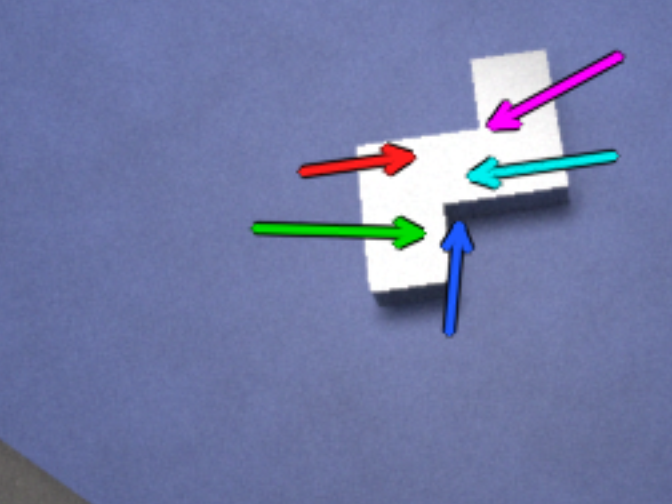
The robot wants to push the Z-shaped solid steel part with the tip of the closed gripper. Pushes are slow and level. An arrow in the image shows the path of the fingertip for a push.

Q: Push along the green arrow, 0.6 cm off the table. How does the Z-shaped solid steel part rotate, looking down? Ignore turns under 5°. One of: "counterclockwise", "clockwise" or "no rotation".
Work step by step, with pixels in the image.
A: The push goes from [256, 228] to [419, 233].
In the image, it goes mostly right.
The center of mass is at [463, 175].
The push's line passes below the center of mass.
Pushing right, below the center of mass, turns it counterclockwise.
Answer: counterclockwise
